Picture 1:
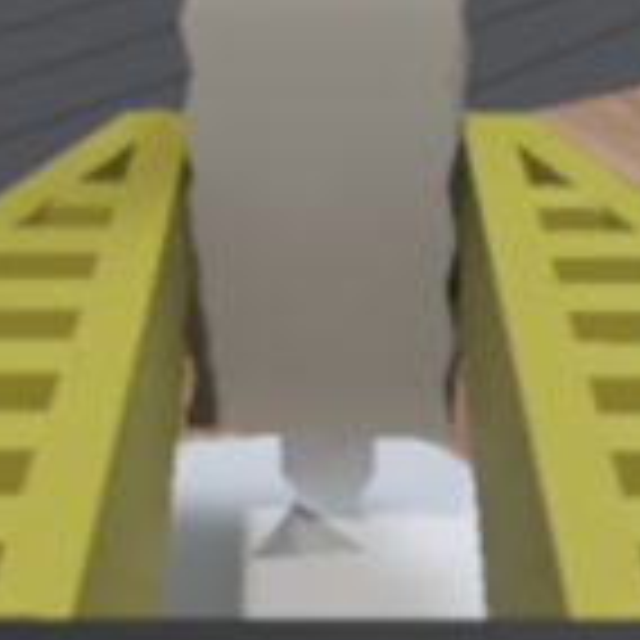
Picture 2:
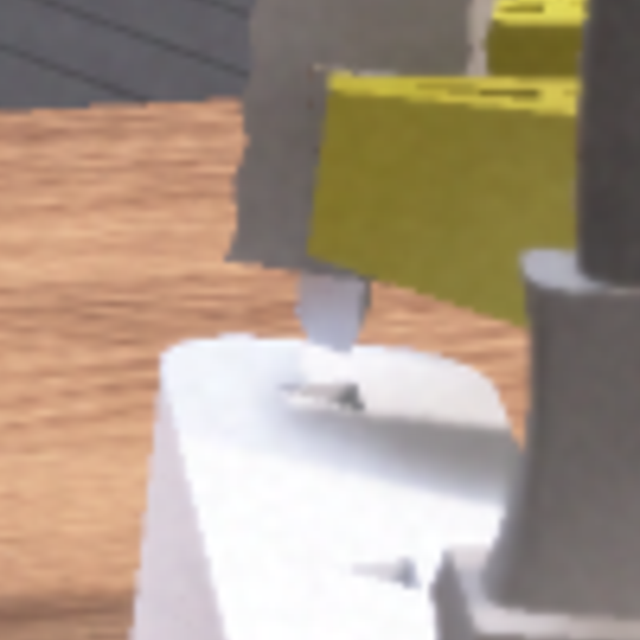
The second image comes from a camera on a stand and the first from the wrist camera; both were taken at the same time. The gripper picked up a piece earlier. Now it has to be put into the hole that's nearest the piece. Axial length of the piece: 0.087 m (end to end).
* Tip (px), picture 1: (329, 490)
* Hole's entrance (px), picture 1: (304, 536)
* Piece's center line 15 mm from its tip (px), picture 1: (331, 254)
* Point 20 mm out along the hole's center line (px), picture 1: (306, 223)
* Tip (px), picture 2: (337, 348)
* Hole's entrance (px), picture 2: (331, 393)
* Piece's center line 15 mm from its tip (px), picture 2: (359, 152)
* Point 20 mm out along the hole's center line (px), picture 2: (363, 132)
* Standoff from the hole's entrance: 3 mm
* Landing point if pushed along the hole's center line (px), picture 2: (333, 386)
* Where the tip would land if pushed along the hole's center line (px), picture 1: (329, 536)

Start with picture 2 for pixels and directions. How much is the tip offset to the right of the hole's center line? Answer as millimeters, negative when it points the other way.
0

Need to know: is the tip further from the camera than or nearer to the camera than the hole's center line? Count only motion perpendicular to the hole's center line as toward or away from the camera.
Further

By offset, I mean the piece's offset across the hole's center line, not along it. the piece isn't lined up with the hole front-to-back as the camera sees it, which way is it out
back, away from the camera

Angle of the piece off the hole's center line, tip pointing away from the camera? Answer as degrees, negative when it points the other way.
0

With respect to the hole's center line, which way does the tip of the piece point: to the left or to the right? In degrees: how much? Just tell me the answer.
1° right

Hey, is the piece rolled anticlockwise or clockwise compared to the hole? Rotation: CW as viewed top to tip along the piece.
Clockwise

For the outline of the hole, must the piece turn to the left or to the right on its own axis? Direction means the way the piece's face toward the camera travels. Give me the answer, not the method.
Right

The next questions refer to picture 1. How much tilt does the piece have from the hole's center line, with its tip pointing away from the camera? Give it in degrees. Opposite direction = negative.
-1
